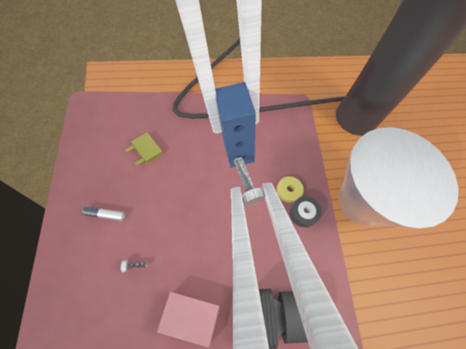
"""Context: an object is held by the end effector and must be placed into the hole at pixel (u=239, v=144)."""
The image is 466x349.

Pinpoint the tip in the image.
(238, 159)
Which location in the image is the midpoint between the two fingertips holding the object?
(251, 188)
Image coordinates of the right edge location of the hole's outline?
(244, 142)
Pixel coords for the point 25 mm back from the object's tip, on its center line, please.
(255, 201)
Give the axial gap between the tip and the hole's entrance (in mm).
2.6 mm
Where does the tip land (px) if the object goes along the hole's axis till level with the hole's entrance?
(236, 155)
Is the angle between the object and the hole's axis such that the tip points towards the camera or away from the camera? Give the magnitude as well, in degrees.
Towards, 3°
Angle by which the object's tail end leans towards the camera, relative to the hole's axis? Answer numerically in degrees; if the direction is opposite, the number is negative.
-3
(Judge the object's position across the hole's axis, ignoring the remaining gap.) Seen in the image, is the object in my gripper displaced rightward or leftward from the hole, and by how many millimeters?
Leftward, 3.1 mm
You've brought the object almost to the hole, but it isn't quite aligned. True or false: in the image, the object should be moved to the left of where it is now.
False
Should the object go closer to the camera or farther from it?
Closer
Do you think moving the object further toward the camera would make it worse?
No
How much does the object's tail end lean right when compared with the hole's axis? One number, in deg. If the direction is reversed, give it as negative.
6
